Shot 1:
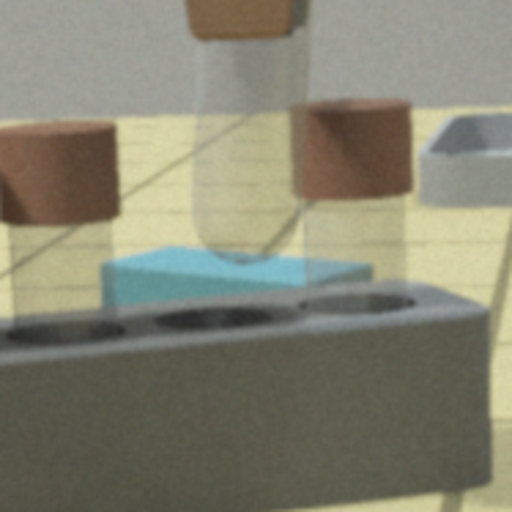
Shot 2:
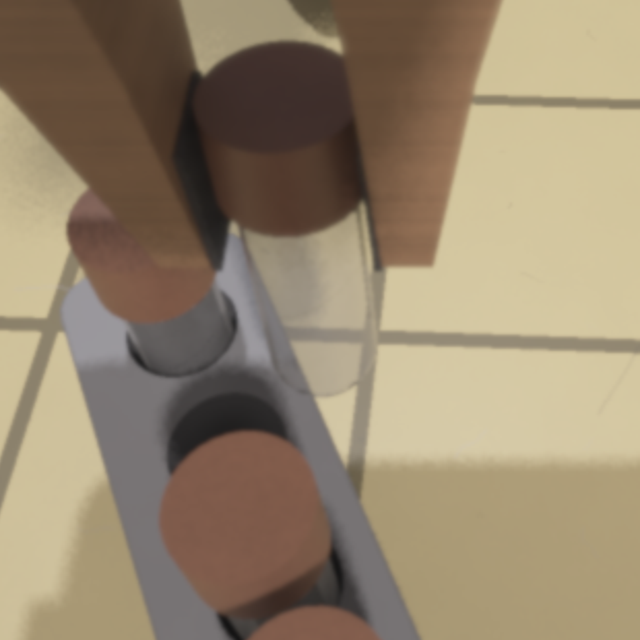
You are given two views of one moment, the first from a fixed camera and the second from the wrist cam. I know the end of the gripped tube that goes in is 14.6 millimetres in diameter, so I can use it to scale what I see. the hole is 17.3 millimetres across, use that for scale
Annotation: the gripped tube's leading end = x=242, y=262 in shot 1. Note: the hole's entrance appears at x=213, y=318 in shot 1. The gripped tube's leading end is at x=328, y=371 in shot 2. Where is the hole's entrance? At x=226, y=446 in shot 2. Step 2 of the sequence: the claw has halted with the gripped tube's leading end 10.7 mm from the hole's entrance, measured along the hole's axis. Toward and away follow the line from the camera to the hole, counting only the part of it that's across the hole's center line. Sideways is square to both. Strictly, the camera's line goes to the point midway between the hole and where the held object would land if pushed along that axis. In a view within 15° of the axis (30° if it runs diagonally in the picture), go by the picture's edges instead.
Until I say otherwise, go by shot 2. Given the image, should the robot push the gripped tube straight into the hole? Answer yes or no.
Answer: No. Swing the gripped tube's top 3° left and 5° to the near side, pivoting on its leading end. Move the gripped tube 16.7 mm left. Then push it straight in.
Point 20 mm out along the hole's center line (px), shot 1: x=207, y=180
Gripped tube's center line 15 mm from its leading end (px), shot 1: x=248, y=152
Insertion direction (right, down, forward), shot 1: [0.06, 0.99, 0.13]
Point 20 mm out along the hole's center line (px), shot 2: x=197, y=383
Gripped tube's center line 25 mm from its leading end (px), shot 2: x=308, y=259
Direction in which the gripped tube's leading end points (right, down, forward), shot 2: [-0.01, 0.68, 0.73]
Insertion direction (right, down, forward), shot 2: [0.00, 0.61, 0.79]
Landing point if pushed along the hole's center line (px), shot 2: x=336, y=405
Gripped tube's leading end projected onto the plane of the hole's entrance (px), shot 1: x=245, y=340

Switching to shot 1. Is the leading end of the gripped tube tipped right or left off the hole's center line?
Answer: Left

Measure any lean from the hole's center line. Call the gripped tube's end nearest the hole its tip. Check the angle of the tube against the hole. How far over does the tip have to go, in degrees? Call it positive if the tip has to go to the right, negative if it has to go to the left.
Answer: +5°
